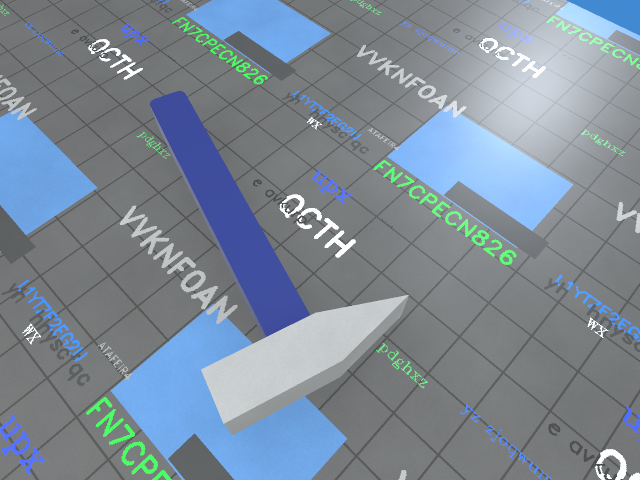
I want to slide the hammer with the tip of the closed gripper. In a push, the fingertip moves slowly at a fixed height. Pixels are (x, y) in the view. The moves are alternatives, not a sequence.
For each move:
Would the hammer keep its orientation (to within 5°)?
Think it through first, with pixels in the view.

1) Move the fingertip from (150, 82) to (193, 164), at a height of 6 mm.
Center of mass: (287, 342)
The line of the push goes through the center of mass.
That leaves almost no lever to turn it.
Answer: Yes

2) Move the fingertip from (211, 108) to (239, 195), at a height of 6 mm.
Center of mass: (287, 342)
The line of the push goes through the center of mass.
That leaves almost no lever to turn it.
Answer: Yes
